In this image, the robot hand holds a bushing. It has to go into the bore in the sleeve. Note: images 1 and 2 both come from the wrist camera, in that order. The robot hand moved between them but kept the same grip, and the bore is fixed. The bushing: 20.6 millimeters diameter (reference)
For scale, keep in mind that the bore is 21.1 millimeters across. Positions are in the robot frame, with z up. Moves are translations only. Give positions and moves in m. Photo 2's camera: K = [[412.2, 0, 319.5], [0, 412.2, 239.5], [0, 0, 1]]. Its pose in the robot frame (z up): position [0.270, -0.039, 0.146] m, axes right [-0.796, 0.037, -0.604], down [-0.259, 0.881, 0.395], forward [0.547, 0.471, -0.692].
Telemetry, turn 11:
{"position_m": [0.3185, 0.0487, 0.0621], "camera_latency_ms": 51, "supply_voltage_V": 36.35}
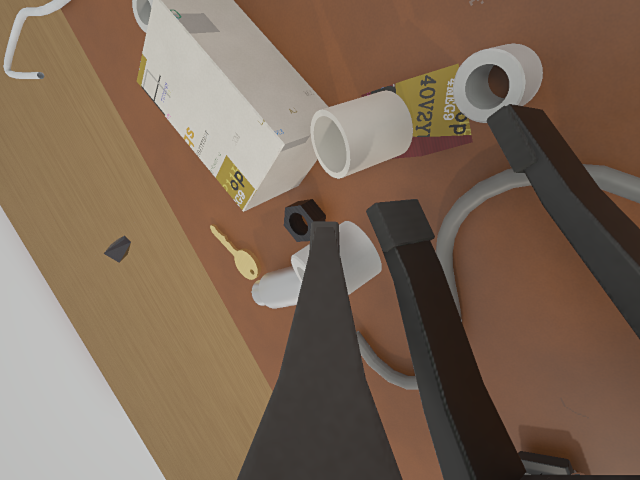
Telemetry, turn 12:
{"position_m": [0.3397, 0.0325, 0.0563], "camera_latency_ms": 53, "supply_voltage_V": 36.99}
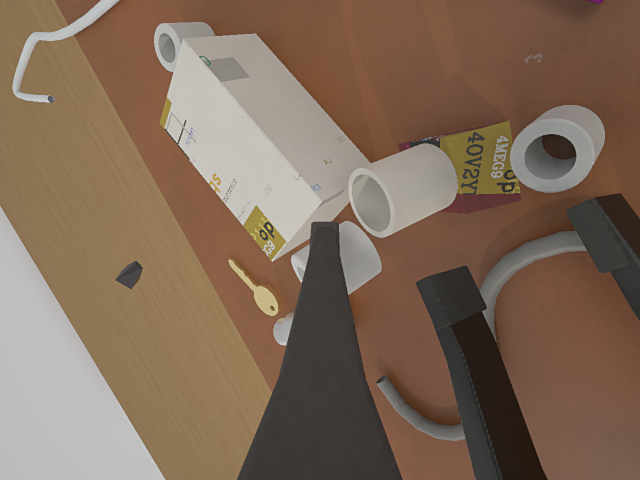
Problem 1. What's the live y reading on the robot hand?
0.0325 m

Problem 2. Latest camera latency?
53 ms

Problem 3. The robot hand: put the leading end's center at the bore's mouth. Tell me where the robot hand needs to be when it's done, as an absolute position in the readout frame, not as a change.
[0.3436, 0.0218, 0.0445]

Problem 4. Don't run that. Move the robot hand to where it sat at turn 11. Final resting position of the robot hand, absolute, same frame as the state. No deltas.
[0.3185, 0.0487, 0.0621]
